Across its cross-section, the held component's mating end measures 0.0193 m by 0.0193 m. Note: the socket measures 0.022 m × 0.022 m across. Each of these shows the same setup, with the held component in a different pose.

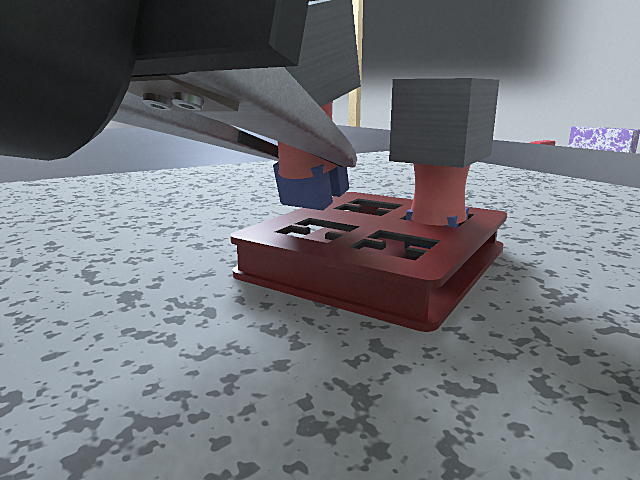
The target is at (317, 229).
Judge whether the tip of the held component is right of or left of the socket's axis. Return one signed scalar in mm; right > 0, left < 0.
-0.7

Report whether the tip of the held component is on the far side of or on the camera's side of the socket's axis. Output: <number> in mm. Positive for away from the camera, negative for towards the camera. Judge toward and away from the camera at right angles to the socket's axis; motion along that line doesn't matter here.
9.6

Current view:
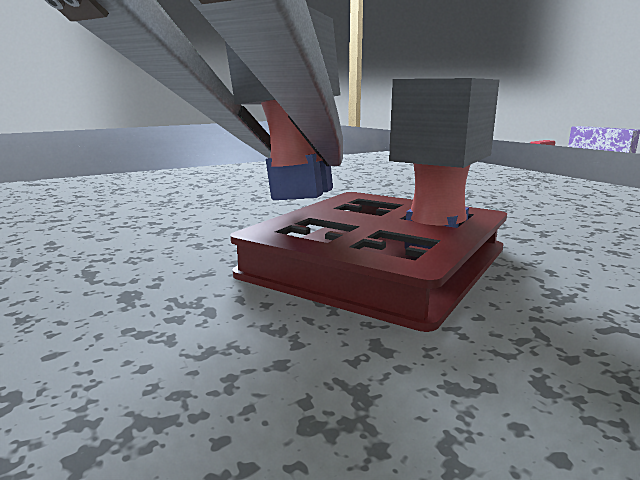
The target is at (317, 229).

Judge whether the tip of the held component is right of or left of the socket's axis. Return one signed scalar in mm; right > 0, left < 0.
-5.5

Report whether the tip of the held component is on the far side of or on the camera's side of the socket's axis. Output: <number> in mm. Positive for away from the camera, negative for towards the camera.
18.3

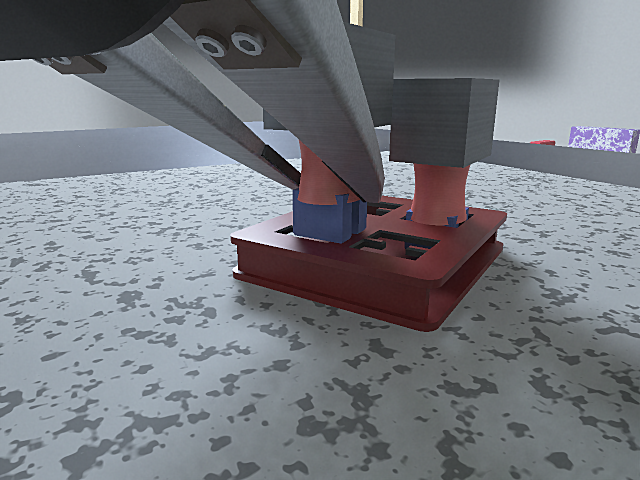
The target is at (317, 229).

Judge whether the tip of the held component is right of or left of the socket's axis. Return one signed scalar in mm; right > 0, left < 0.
4.7

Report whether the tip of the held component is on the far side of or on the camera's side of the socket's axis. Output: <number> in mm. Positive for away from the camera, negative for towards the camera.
-5.9

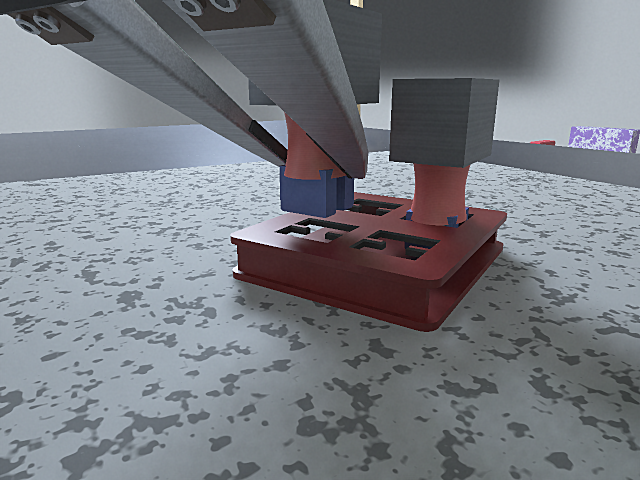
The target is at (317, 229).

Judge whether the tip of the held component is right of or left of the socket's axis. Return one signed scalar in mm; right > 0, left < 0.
0.0

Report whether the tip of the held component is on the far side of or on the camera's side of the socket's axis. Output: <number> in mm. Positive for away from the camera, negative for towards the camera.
0.0

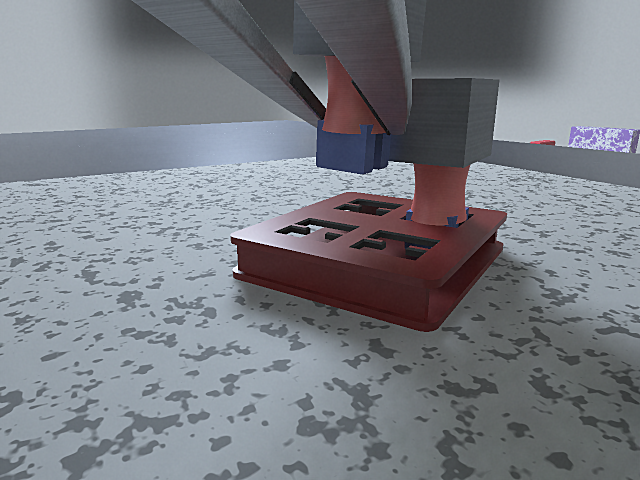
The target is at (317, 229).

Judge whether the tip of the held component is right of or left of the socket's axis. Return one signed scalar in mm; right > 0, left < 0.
12.5

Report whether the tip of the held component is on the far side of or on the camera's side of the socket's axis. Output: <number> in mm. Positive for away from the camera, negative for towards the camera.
3.6

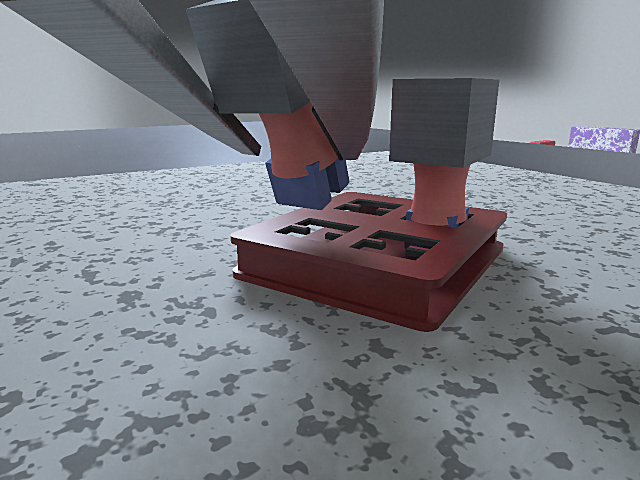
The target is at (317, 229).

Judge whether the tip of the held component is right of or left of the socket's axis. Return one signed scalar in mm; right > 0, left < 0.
-1.4

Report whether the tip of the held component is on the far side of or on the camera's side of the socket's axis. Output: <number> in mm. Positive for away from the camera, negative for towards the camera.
-2.4

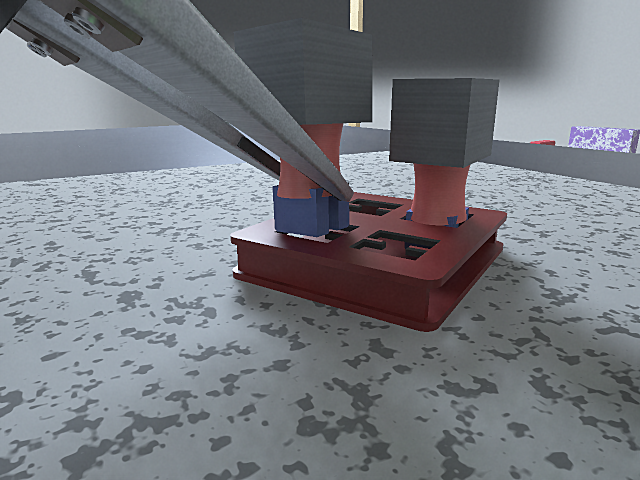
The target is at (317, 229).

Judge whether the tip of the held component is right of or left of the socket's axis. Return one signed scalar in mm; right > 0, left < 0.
-1.9

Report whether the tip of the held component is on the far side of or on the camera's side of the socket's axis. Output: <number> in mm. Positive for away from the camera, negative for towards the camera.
-3.4

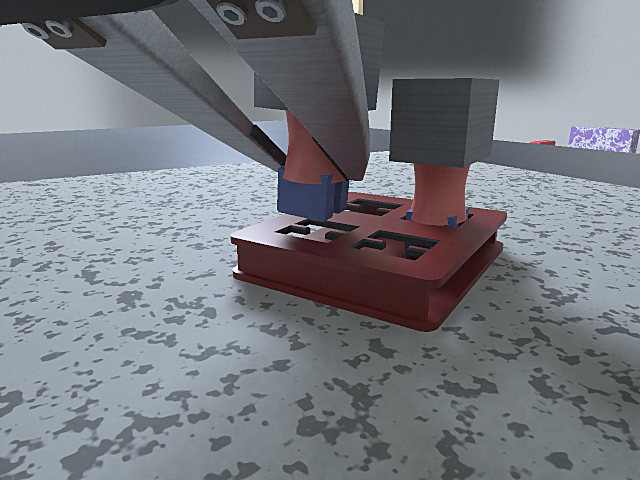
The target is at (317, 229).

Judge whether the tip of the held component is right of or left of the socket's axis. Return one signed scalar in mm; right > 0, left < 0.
-1.8

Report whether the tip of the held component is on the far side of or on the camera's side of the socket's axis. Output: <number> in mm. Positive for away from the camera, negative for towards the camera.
2.6
